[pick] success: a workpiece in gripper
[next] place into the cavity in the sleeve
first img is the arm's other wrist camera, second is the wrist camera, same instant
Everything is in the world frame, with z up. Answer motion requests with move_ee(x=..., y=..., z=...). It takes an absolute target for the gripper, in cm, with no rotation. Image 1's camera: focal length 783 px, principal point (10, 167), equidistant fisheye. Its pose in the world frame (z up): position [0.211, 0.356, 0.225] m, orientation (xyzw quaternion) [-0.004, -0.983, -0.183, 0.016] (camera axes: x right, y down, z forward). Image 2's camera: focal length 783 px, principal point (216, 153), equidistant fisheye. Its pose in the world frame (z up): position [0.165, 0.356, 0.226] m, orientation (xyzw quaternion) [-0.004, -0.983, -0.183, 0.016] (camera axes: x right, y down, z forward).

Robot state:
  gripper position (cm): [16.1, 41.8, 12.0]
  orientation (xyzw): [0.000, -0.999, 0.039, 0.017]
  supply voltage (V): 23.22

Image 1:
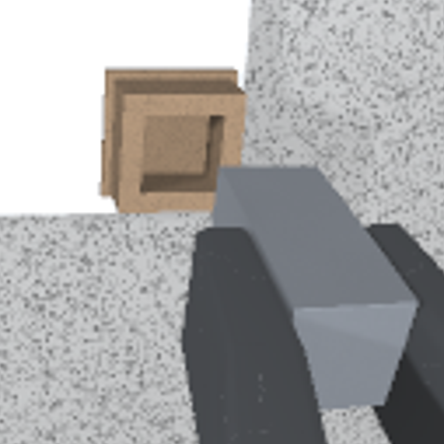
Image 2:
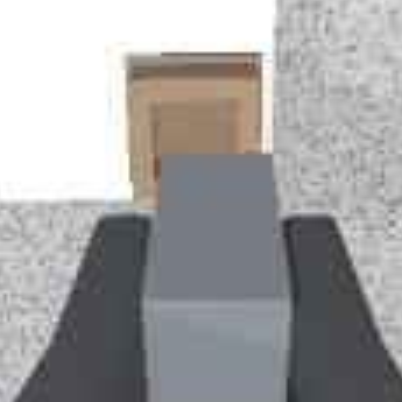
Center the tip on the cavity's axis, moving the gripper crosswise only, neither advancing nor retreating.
move_ee(x=16.5, y=42.4, z=12.0)

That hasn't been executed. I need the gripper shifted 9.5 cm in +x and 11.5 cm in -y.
move_ee(x=25.6, y=30.3, z=12.0)
